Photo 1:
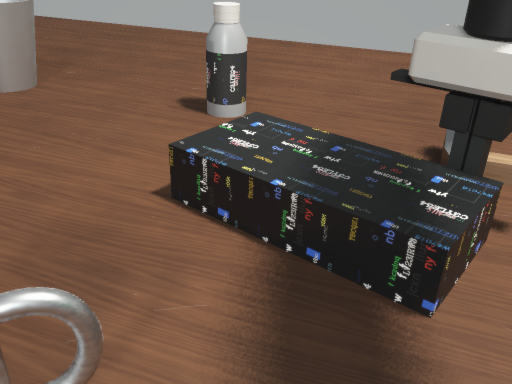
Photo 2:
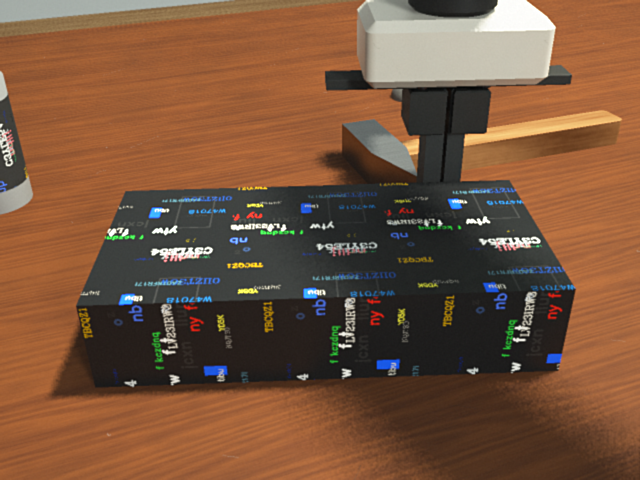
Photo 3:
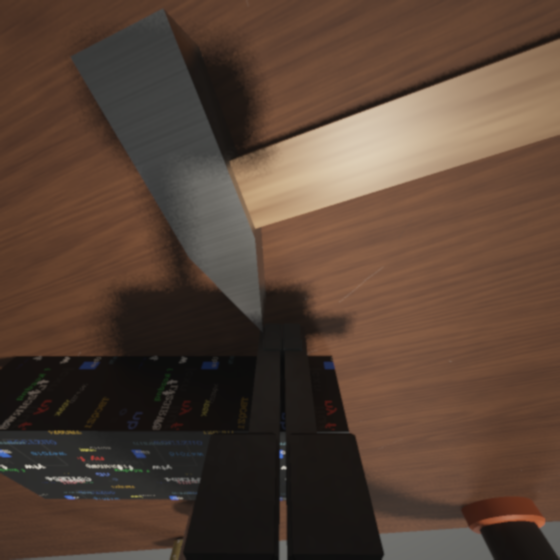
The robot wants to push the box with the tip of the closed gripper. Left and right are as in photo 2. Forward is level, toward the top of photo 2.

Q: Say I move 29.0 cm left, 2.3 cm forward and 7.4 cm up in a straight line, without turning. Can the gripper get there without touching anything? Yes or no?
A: No
